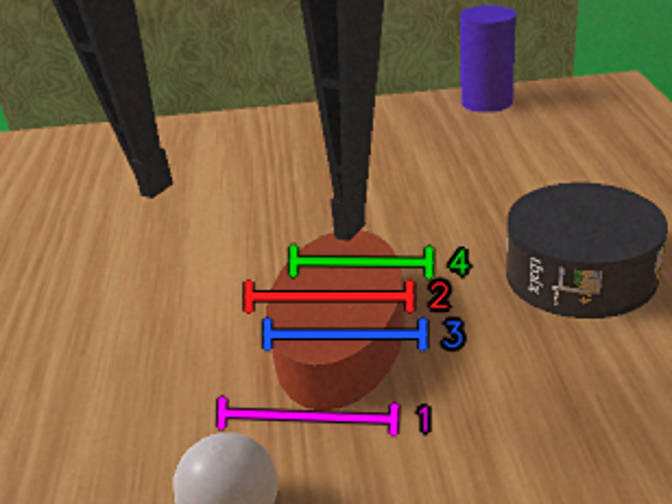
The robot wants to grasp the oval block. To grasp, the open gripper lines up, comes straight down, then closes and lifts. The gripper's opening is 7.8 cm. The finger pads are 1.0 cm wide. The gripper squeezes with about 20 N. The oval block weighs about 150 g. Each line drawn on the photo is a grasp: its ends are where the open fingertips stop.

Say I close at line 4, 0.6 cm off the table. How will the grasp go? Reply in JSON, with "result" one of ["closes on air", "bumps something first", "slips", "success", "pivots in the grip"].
{"result": "slips"}
